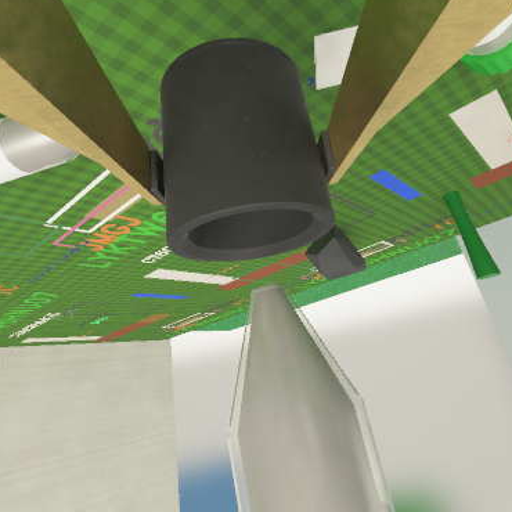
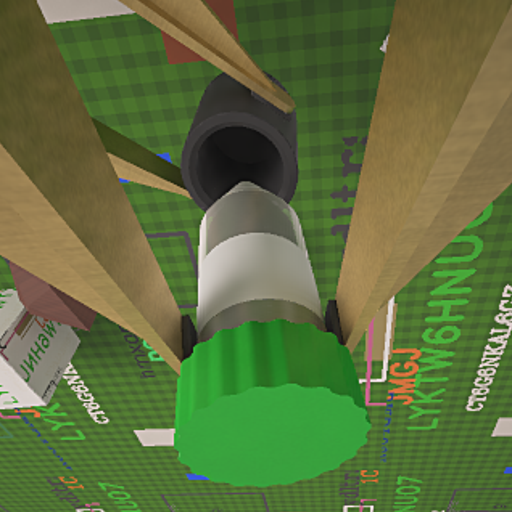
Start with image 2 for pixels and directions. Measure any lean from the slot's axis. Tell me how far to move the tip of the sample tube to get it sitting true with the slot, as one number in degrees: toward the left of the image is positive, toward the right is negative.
-7°

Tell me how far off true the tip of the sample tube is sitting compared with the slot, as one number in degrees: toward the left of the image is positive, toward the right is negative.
7°

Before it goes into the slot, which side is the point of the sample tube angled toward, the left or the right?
It's angled toward the left.

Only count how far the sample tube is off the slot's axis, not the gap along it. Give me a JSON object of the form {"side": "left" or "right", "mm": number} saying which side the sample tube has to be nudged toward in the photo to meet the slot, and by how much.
{"side": "left", "mm": 2.7}
